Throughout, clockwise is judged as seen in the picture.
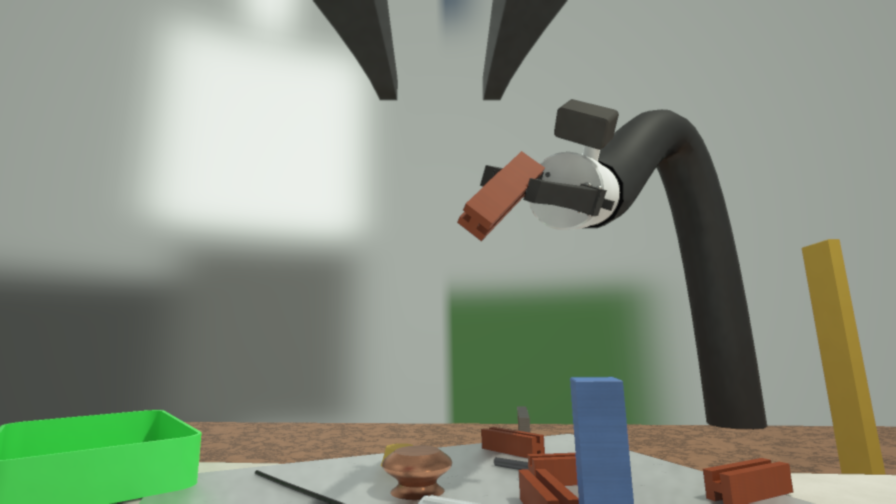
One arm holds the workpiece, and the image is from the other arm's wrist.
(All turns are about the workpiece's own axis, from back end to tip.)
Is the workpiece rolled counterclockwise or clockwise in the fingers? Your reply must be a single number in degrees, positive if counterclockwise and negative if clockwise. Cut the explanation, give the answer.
-24
